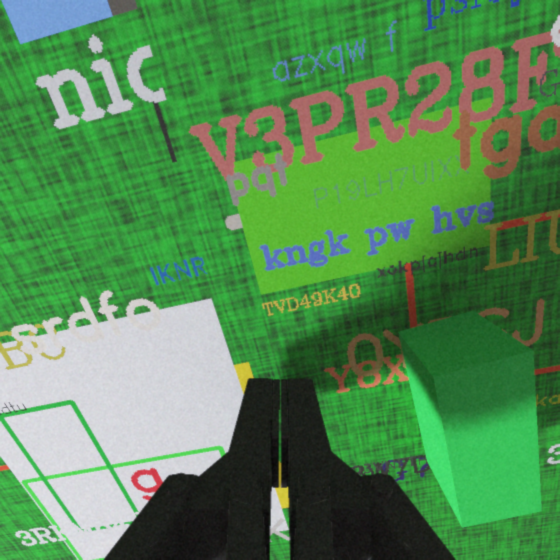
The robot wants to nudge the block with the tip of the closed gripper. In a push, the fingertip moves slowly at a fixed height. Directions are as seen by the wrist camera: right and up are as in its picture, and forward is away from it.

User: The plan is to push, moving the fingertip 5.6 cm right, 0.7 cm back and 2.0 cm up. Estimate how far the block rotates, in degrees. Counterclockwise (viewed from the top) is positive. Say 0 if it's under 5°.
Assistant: -33
